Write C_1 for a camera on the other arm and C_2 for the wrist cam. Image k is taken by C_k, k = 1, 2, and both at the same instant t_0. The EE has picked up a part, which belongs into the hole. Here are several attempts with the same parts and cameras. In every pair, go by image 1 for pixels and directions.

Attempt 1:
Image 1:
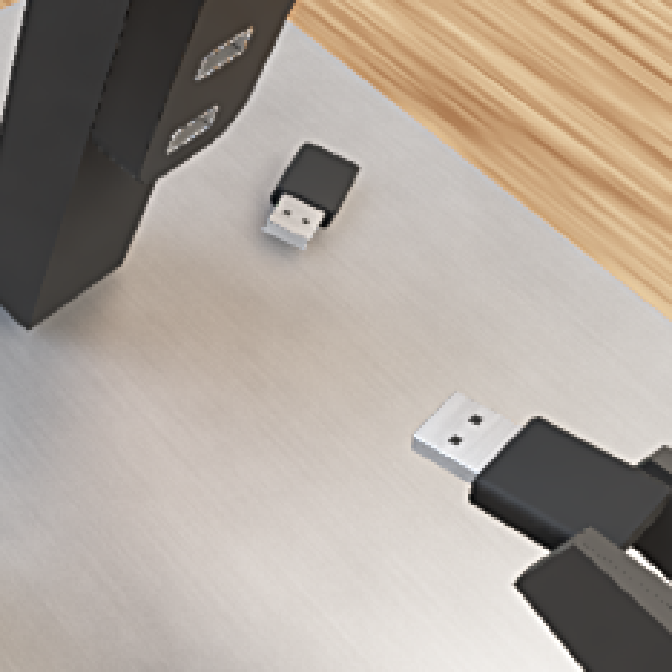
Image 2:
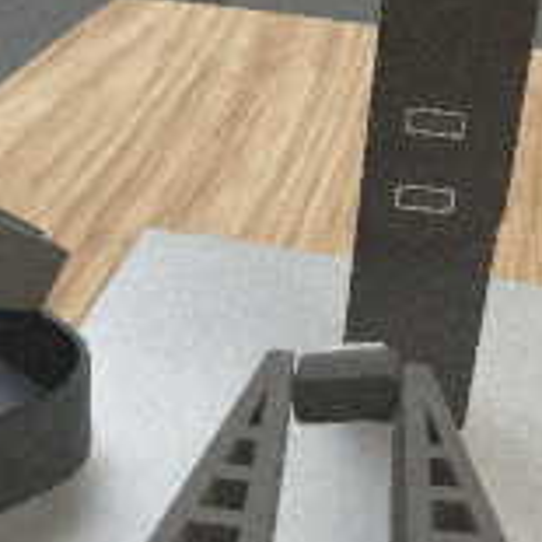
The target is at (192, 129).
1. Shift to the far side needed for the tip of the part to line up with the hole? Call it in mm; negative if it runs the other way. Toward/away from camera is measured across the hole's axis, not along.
7

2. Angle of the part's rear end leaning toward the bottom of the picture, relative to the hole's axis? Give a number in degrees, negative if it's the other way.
-10.8
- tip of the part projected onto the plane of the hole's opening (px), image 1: (137, 177)
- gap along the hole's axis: 69 mm

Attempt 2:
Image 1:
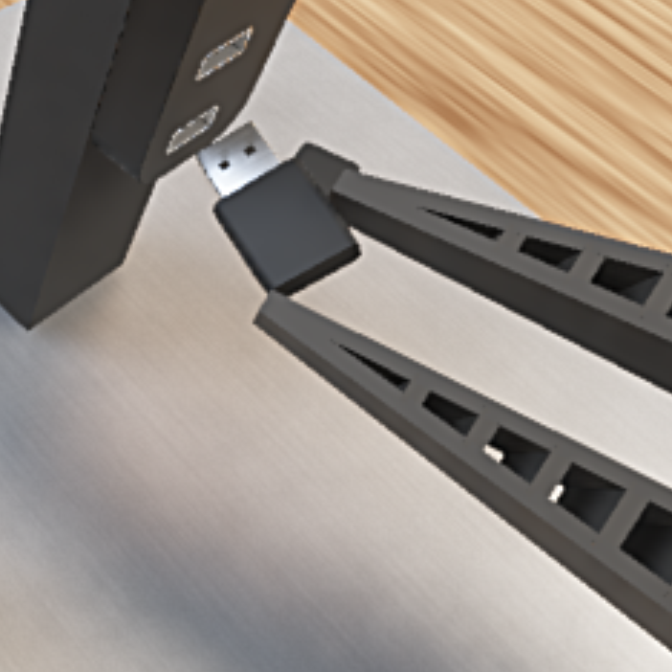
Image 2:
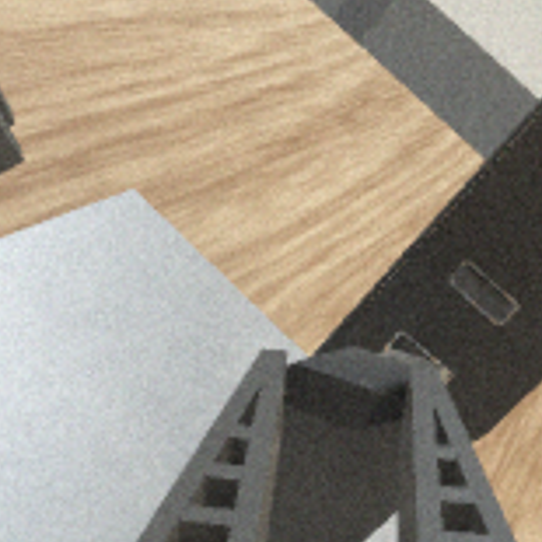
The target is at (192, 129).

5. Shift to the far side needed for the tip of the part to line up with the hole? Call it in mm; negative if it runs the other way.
2

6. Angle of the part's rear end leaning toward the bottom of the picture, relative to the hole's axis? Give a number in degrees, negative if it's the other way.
14.6
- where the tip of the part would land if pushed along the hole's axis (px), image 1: (196, 120)
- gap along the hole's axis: 7 mm
